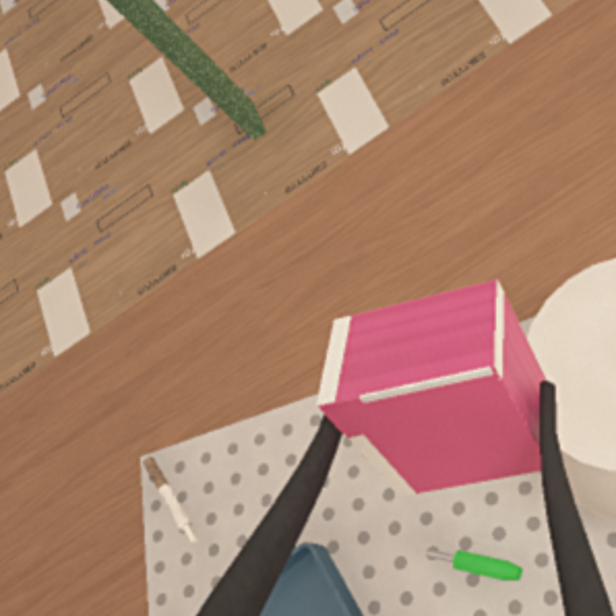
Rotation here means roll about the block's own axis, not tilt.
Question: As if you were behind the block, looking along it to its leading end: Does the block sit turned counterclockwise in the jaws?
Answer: Yes
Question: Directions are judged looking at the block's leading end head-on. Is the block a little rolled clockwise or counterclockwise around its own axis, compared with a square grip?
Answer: Clockwise
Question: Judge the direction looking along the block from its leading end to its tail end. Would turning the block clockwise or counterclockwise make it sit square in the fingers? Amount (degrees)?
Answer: Counterclockwise, 18°
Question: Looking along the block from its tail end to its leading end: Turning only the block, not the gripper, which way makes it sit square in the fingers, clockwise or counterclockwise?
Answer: Clockwise
